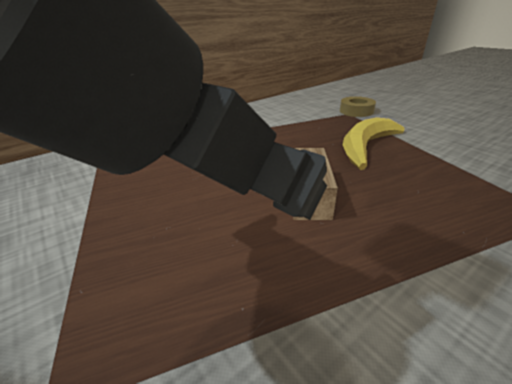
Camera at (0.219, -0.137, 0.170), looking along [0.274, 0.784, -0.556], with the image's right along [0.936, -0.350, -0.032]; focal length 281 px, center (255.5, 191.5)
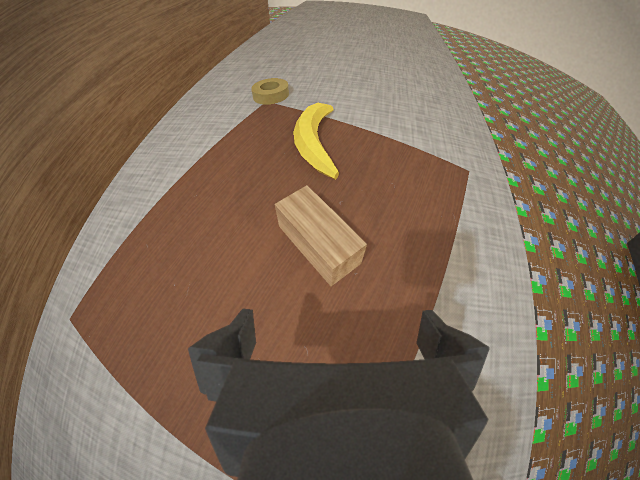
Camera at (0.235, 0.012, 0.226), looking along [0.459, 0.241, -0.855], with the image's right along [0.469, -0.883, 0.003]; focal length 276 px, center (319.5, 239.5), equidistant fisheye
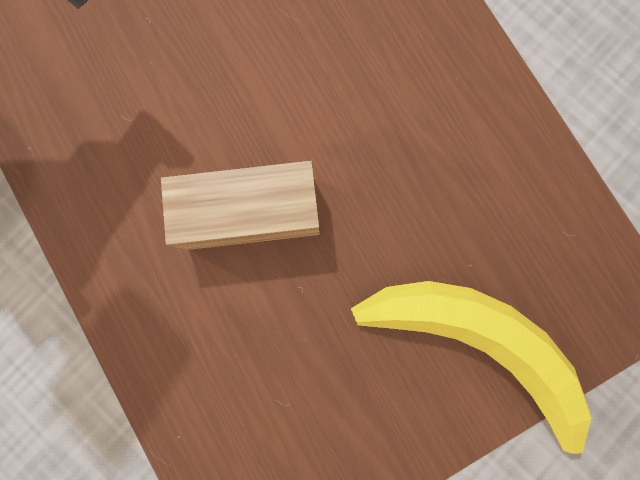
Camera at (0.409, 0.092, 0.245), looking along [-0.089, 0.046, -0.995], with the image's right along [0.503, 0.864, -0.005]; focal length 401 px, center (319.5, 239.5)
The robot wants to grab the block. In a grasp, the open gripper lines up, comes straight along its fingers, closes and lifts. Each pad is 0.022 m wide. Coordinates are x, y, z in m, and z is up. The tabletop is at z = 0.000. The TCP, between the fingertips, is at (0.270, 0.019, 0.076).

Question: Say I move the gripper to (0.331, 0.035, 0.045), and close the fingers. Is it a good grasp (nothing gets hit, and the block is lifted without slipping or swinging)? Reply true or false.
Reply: false
